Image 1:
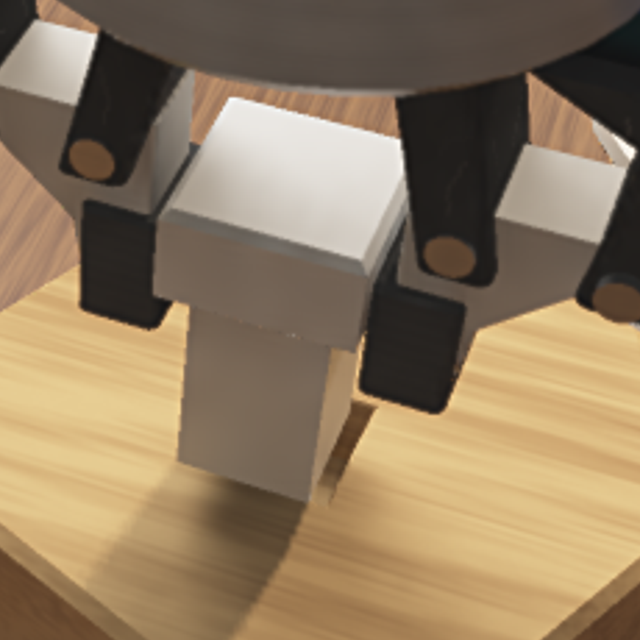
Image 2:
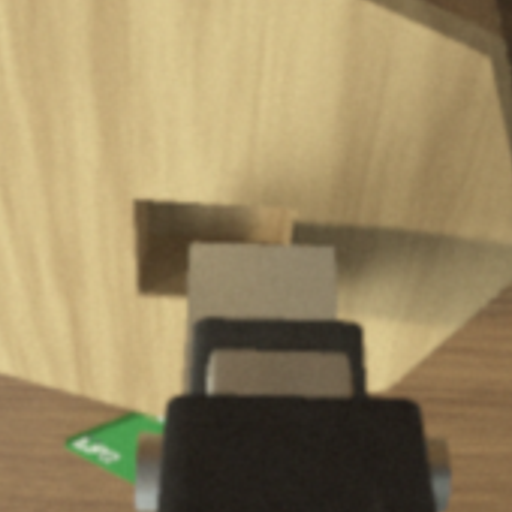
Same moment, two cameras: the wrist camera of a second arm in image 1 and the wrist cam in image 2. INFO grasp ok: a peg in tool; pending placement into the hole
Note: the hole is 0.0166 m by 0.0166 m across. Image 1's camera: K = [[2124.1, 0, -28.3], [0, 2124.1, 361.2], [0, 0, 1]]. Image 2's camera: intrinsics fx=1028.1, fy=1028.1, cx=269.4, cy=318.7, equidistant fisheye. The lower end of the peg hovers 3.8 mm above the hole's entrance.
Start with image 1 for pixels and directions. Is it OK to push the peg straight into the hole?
No. Tilt the peg's rear end 2° further from the camera, pivoting on its tip. Shift the peg 1.6 mm to the right and 5.1 mm further from the camera. Then push it straight in.
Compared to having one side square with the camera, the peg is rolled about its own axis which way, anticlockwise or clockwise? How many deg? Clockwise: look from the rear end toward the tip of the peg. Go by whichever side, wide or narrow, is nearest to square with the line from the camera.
14° clockwise
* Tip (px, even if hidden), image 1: [263, 439]
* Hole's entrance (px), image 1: [279, 433]
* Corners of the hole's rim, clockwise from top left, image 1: [235, 366], [375, 407], [325, 505], [180, 459]
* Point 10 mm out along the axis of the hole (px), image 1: [284, 365]
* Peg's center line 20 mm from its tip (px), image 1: [280, 302]
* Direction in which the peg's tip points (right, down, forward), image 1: [0.01, 0.71, 0.70]
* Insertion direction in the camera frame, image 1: [0.03, 0.74, 0.67]
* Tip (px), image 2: [260, 286]
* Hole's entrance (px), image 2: [212, 255]
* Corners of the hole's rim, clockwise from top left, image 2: [134, 200], [295, 211], [282, 305], [139, 295]
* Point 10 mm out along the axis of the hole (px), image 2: [206, 331]
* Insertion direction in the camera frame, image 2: [0.03, -0.82, 0.58]
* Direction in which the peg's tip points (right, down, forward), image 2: [0.00, -0.80, 0.61]
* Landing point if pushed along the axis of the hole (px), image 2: [261, 259]
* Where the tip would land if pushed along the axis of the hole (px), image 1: [261, 464]
